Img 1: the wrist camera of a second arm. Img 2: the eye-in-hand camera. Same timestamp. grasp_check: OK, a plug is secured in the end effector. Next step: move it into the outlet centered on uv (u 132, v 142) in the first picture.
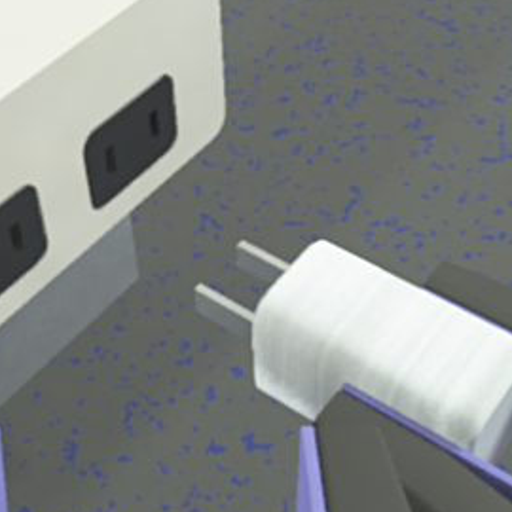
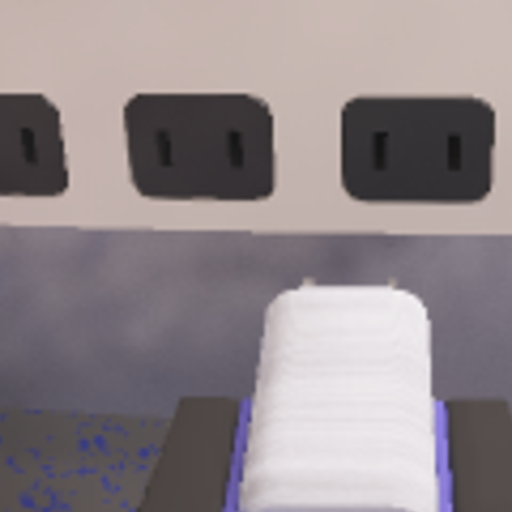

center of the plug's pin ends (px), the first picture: [218, 274]
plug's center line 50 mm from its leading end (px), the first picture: [465, 411]
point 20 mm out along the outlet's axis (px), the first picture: [213, 185]
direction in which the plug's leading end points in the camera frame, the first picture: [-0.78, -0.38, 0.49]
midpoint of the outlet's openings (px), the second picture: [417, 151]
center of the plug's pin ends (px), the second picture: [350, 294]
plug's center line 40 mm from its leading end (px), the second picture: [342, 477]
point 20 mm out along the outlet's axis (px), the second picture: [417, 211]
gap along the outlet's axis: 28.8 mm
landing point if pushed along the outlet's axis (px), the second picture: [358, 200]
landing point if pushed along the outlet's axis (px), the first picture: [103, 207]
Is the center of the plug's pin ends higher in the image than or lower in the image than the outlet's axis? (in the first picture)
lower
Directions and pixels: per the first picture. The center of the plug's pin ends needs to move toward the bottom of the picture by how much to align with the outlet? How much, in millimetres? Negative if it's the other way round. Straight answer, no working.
-13.9
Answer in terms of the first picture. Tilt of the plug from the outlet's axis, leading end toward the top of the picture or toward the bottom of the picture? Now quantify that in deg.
down, 1.1°
